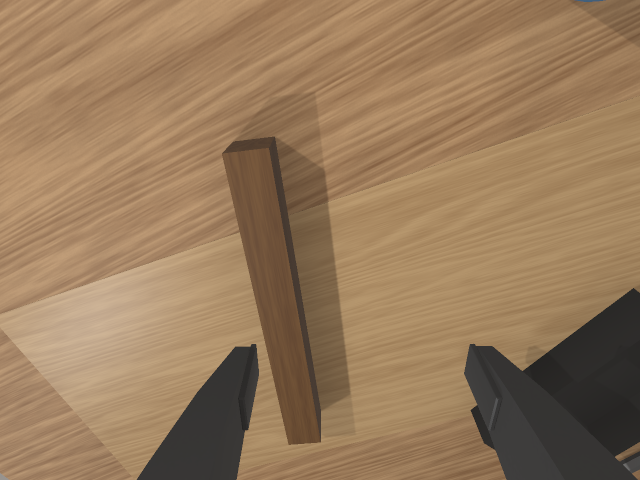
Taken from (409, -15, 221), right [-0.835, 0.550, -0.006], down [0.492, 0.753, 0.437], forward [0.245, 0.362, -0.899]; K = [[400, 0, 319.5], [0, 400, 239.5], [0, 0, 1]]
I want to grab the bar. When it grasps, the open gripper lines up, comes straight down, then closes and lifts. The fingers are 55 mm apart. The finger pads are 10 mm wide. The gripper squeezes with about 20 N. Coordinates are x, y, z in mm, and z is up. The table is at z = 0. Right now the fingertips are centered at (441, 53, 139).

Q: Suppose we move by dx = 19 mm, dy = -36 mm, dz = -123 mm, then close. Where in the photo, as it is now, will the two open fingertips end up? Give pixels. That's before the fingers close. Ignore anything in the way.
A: (221, 162) and (327, 161)

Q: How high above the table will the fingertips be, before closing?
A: 16 mm

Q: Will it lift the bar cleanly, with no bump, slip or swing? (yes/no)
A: yes

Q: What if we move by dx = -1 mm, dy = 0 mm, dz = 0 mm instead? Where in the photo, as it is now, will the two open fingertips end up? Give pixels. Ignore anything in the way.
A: (261, 357) and (469, 356)
